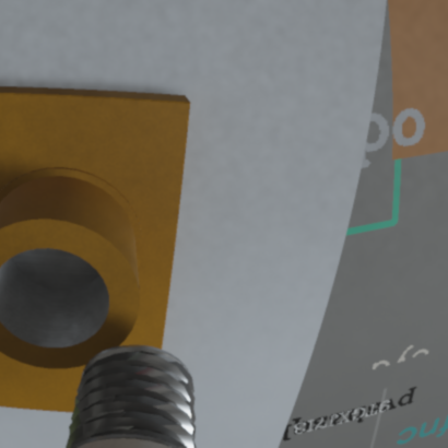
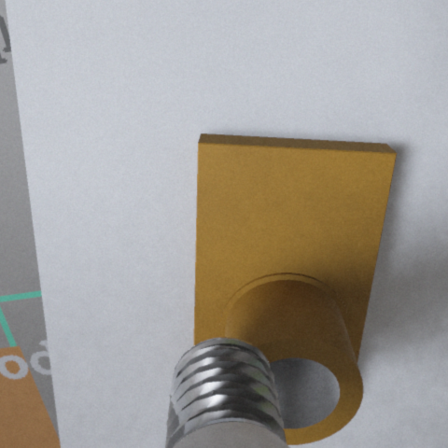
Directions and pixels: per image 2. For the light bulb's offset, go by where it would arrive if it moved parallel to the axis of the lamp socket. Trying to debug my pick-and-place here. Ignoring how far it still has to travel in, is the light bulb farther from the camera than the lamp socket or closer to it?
Closer
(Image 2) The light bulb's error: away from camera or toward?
Toward the camera.
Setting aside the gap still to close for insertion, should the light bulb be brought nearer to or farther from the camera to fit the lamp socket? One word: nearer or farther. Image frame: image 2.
farther
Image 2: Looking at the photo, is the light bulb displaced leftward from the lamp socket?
Yes
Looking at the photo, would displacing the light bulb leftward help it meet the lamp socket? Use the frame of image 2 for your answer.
No
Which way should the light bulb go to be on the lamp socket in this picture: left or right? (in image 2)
right
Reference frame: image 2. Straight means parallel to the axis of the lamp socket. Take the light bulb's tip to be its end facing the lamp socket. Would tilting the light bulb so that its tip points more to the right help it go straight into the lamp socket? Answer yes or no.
yes
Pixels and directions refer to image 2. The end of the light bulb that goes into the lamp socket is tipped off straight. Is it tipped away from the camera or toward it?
away
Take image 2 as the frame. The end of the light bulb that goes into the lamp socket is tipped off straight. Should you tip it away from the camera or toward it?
toward
